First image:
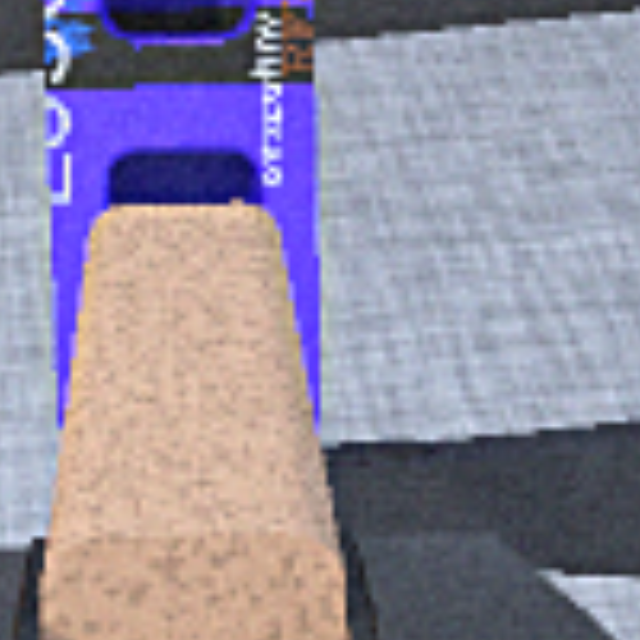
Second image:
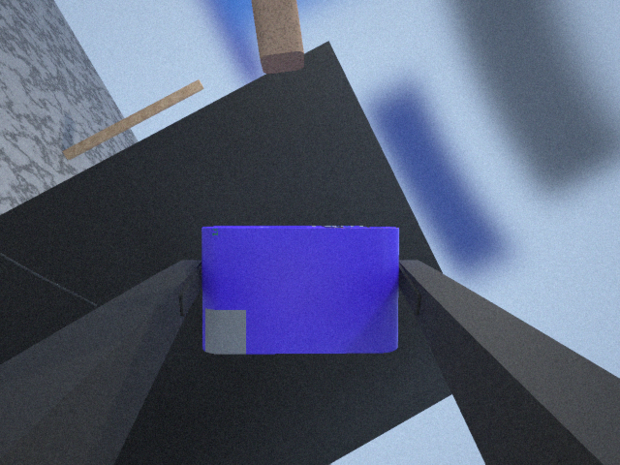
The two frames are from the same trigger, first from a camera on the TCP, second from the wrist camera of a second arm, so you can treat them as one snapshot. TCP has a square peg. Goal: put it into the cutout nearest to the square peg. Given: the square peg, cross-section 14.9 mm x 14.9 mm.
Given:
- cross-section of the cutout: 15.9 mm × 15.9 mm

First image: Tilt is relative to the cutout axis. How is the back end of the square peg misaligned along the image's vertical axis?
Tilted down
